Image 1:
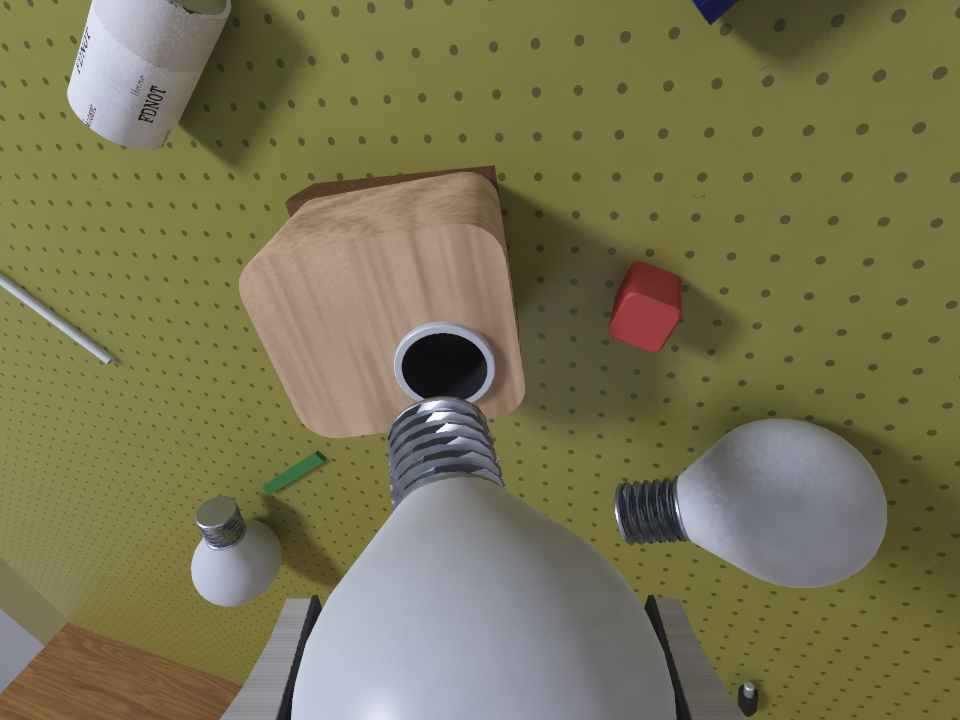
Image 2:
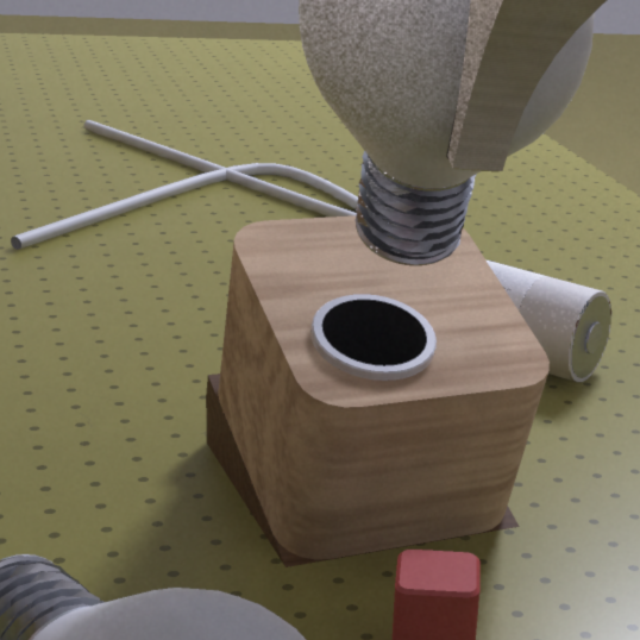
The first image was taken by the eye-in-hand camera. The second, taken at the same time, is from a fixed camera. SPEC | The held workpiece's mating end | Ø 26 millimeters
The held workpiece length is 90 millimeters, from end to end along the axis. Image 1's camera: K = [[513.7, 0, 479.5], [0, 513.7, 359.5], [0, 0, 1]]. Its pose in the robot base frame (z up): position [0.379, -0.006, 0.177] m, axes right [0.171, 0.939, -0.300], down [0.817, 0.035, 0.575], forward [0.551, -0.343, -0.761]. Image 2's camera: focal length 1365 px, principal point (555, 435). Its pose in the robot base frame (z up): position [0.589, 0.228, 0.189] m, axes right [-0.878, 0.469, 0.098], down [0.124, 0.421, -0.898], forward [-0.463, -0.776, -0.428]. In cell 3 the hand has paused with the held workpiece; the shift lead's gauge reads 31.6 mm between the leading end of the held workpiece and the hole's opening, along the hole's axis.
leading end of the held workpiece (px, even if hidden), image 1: (437, 431)
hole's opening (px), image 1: (444, 369)
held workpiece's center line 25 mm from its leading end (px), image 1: (452, 513)
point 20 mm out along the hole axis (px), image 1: (440, 411)
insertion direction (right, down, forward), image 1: [0.00, -0.56, 0.83]
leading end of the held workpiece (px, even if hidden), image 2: (407, 228)
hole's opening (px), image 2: (375, 331)
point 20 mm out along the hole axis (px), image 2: (387, 267)
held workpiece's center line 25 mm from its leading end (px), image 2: (422, 150)
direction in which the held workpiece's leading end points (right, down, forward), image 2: [-0.22, 0.58, 0.78]
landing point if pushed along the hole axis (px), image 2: (386, 332)
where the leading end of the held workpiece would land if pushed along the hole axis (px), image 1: (444, 361)
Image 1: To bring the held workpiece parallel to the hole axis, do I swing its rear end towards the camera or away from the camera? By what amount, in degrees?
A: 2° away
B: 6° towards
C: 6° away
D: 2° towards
D
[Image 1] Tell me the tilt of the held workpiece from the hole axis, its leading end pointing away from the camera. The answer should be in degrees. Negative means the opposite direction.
-2
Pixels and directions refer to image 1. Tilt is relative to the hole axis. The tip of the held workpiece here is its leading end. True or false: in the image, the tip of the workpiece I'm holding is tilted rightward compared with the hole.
False
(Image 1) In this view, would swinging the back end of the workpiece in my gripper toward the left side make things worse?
No
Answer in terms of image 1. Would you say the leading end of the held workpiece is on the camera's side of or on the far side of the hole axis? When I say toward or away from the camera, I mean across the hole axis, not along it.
camera's side
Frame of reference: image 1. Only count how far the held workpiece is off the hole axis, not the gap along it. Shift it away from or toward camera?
Away
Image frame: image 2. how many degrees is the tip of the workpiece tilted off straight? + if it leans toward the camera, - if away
-11°
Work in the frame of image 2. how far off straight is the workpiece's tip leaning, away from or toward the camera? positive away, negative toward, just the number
+11°
